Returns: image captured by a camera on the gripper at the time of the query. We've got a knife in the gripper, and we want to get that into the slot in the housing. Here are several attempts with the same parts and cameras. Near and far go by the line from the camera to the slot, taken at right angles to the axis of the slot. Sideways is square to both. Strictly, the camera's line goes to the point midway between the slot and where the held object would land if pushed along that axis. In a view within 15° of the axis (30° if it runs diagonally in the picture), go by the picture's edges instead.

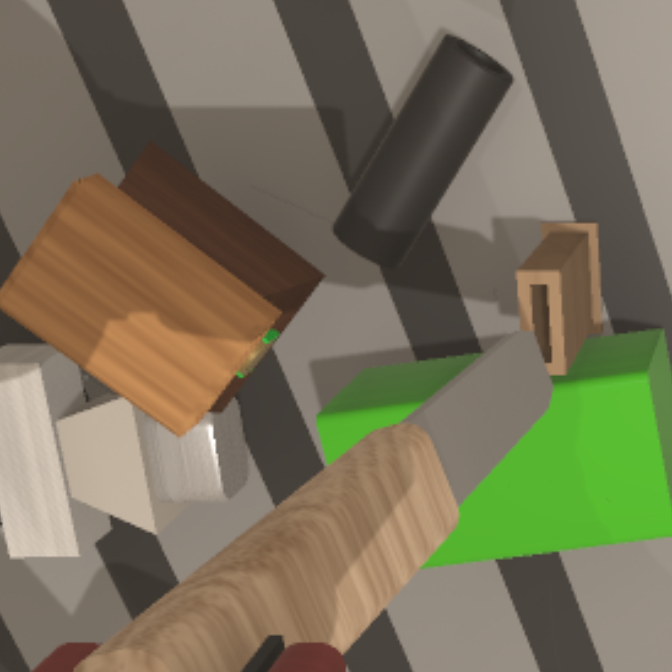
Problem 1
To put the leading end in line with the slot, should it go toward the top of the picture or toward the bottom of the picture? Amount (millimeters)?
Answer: 2.2 mm up
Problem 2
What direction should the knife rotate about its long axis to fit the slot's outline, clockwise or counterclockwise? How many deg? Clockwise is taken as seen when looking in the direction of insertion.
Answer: 17° clockwise
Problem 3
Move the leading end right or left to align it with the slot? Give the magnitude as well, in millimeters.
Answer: 2.8 mm left
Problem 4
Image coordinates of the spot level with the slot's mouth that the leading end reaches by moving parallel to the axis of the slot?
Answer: [556, 334]

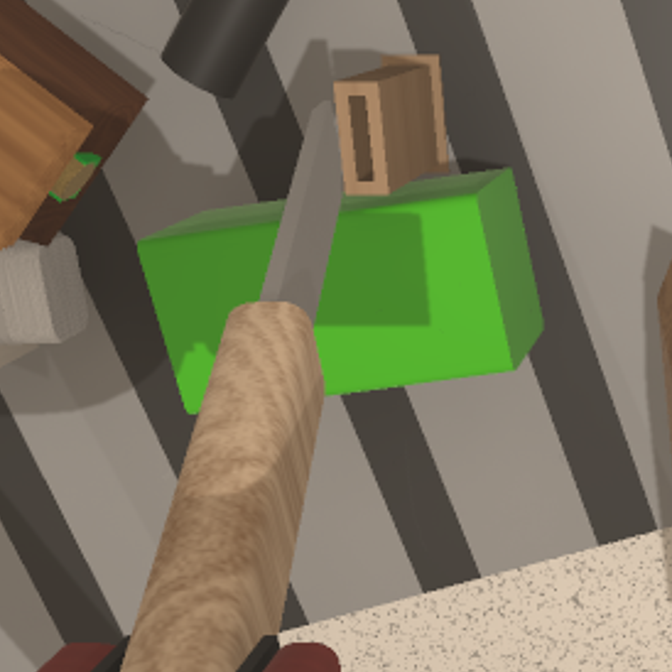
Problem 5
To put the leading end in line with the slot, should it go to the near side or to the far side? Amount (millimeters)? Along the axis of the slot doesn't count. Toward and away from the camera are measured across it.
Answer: 5.7 mm to the far side
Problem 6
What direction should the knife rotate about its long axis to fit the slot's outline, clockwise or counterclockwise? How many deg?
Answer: 1° counterclockwise
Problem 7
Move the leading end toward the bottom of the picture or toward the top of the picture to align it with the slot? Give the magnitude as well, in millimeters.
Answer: 3.0 mm down
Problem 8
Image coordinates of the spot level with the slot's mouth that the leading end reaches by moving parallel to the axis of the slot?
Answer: [380, 112]

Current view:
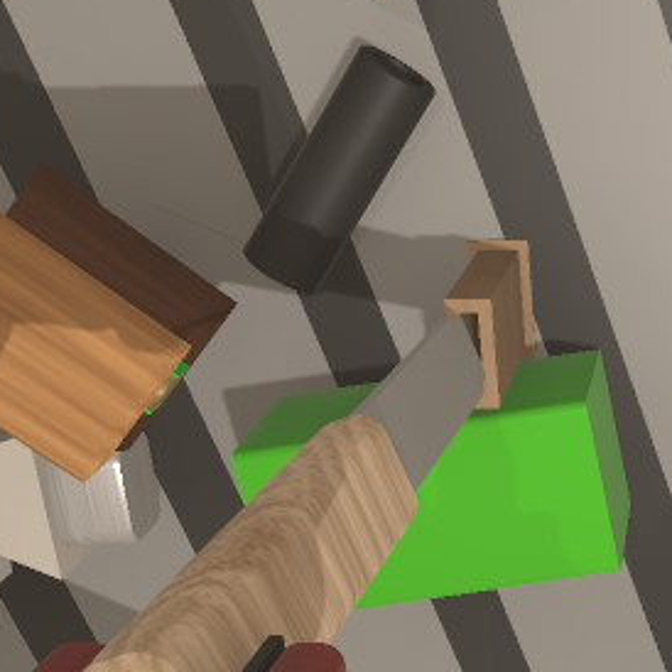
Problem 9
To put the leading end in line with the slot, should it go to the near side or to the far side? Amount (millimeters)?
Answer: 1.4 mm to the far side
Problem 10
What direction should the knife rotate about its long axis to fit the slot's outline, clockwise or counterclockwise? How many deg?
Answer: 19° clockwise
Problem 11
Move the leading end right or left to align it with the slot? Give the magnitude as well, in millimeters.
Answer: 0.9 mm right
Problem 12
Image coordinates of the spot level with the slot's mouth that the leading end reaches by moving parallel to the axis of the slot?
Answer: [471, 346]
